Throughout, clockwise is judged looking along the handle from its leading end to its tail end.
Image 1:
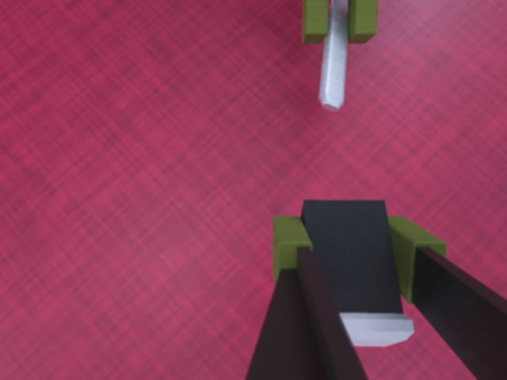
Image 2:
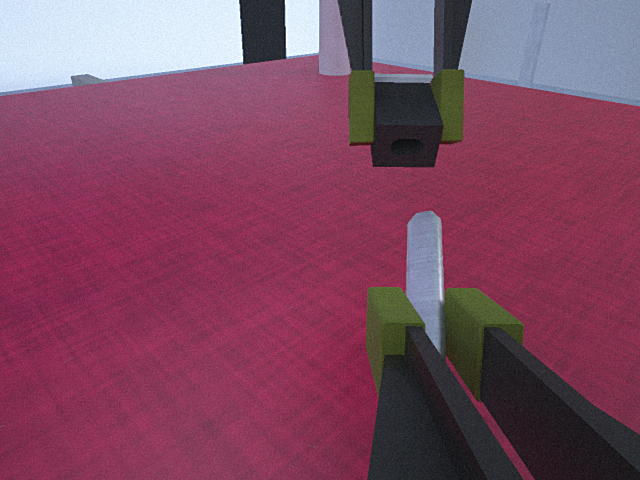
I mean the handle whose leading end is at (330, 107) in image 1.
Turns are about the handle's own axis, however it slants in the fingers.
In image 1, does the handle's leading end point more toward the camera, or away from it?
toward

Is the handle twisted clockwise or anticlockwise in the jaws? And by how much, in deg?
24° clockwise

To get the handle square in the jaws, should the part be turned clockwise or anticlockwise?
anticlockwise

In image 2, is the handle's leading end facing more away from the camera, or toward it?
away
